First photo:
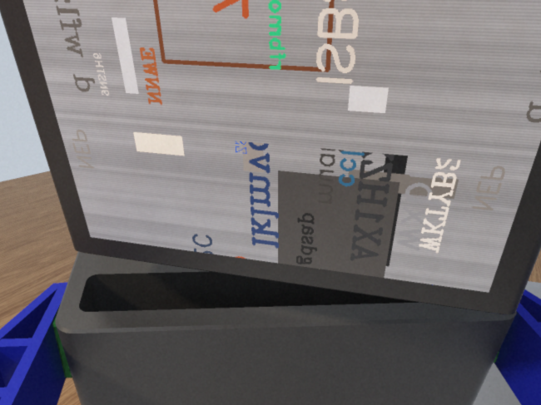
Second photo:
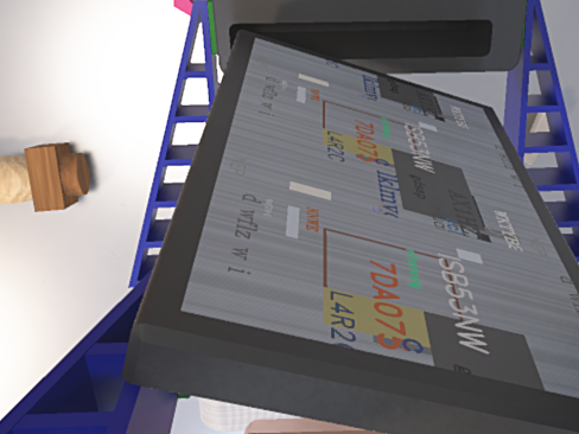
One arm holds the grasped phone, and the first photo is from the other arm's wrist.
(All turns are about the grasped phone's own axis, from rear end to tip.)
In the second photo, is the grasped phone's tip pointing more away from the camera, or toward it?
away

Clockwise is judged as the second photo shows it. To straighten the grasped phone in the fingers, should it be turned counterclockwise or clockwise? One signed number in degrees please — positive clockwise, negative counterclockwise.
-18

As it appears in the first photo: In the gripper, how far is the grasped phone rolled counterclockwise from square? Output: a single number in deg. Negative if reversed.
-18
